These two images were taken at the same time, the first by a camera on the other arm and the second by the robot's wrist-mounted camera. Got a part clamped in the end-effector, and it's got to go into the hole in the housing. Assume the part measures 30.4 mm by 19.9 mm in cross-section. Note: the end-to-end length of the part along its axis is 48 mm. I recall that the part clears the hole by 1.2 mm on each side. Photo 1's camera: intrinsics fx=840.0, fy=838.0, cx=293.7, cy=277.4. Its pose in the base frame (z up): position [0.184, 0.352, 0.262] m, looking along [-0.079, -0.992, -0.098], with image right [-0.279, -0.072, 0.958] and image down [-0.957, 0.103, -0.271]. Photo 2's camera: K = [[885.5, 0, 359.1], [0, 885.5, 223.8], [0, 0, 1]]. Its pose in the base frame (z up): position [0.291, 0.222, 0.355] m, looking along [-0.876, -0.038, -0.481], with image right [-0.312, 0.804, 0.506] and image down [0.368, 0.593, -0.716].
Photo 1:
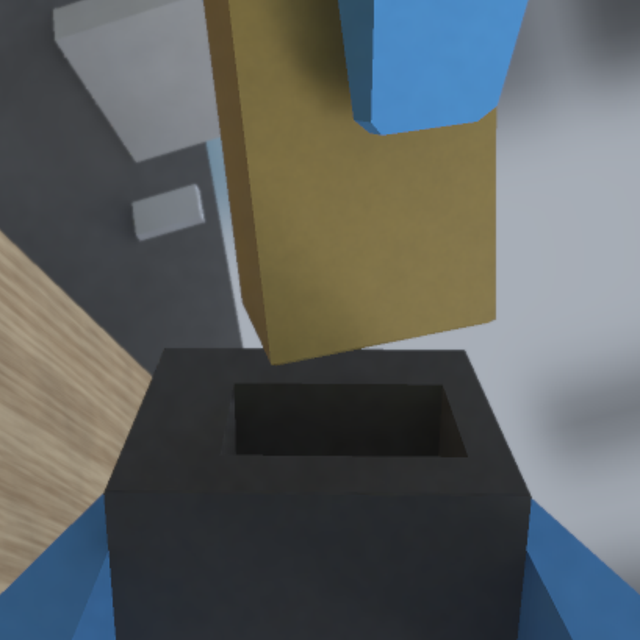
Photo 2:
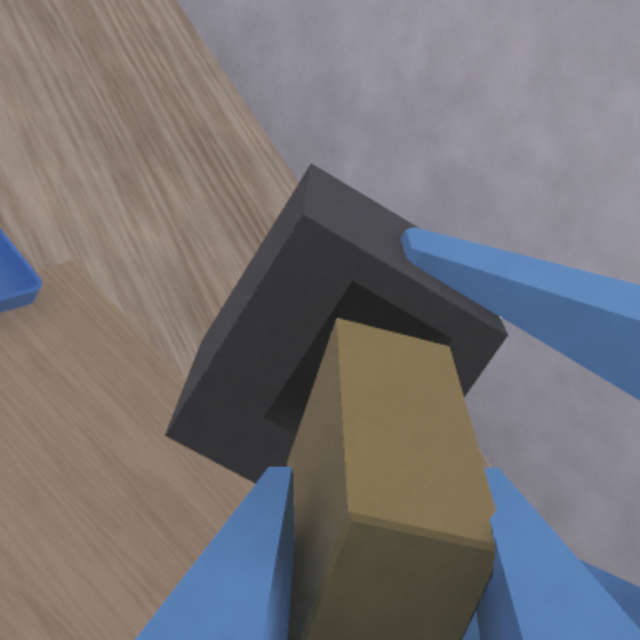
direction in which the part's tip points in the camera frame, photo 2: [-0.05, -0.38, 0.92]
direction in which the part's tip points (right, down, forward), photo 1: [0.09, 0.92, 0.39]
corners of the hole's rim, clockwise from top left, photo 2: x=352, y=280, x=452, y=338, x=361, y=470, x=263, y=417
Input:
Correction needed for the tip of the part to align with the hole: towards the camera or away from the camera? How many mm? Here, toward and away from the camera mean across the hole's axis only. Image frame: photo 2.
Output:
away, 2 mm
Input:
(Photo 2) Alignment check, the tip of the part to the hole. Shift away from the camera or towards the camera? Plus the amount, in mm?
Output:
away, 2 mm
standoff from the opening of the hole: 16 mm
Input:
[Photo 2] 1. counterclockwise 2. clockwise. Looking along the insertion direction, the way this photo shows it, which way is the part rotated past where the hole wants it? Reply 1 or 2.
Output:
1
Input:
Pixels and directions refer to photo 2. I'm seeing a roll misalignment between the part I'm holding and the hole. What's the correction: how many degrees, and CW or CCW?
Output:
15° CW
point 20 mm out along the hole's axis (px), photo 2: x=358, y=429
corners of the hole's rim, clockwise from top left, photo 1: x=234, y=383, x=442, y=384, x=468, y=457, x=220, y=455
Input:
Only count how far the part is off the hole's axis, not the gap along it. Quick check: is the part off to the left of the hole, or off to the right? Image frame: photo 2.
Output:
It's off to the right.
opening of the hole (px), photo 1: x=340, y=416
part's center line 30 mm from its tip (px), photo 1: x=348, y=100
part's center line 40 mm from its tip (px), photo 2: x=383, y=576
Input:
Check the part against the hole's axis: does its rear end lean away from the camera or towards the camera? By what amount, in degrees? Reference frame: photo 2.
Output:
away, 7°
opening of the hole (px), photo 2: x=356, y=378
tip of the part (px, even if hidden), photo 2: x=365, y=404
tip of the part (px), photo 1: x=362, y=314
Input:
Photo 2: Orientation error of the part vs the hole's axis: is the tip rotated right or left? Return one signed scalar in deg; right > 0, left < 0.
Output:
-1
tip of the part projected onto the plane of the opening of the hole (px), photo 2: x=363, y=366
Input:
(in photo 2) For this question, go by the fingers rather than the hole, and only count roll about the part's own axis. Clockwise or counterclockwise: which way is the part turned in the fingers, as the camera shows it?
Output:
clockwise
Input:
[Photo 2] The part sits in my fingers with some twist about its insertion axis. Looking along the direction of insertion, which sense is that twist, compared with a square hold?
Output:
Clockwise
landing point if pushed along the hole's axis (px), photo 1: x=359, y=416
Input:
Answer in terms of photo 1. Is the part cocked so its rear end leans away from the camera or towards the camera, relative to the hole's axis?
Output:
towards
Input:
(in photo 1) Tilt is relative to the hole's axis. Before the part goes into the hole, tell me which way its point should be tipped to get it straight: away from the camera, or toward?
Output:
Toward
